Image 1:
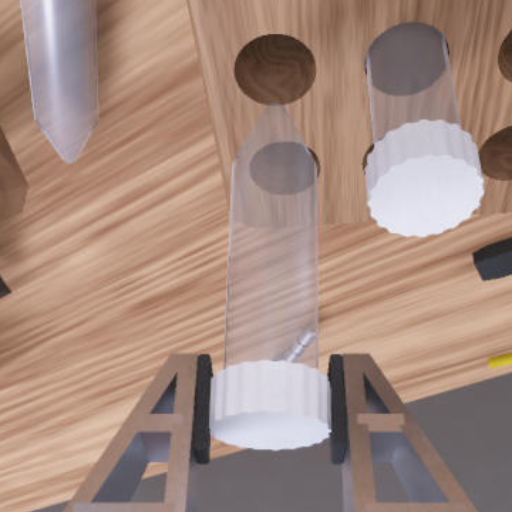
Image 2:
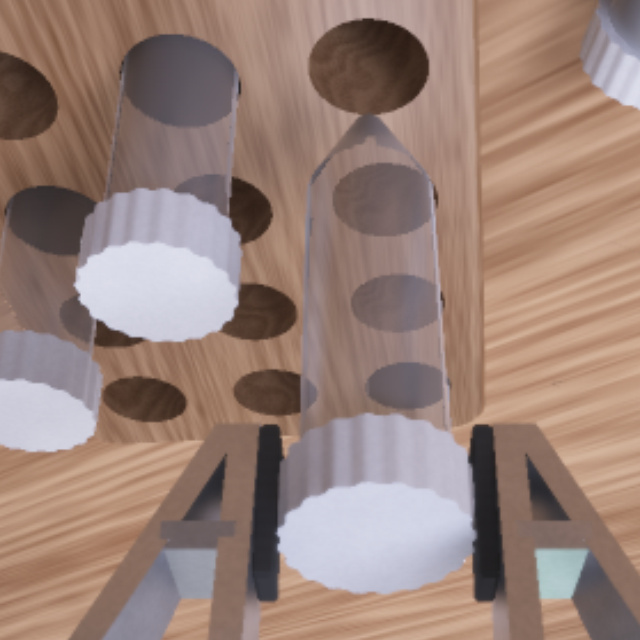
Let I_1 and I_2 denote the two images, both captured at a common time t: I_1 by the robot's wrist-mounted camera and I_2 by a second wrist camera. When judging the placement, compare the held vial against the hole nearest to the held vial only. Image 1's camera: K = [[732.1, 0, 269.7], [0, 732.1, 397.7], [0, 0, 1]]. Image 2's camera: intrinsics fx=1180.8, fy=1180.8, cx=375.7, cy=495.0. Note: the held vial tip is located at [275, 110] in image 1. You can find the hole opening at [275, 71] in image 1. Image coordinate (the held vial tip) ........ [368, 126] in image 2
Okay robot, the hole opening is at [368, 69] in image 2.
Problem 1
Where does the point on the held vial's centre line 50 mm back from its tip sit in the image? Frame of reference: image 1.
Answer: [271, 315]
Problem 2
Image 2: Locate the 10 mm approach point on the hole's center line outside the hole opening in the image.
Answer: [368, 116]
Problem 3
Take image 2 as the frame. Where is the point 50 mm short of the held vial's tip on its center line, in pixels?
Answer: [373, 382]
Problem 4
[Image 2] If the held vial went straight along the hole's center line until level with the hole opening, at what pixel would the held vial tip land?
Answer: [368, 67]
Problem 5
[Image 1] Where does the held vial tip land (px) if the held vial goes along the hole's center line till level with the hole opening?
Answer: [275, 72]
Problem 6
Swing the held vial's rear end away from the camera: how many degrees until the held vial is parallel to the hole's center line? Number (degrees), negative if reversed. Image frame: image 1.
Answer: -7.7
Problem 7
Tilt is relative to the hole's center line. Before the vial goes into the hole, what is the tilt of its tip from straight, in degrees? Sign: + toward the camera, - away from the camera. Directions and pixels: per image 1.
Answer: +7.7°
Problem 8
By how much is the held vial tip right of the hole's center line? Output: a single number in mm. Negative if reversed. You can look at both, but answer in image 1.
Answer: 0.0
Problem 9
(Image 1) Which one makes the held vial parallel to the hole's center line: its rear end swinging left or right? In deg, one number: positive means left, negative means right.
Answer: -1.0
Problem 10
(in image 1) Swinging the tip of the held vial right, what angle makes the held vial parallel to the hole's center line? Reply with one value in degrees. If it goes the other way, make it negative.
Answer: -1.0
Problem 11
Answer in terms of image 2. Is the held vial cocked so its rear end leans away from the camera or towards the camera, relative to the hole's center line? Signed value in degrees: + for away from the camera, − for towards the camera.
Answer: -7.7
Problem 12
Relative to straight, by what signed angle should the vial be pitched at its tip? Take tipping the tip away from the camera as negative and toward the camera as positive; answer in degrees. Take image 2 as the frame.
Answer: +7.7°
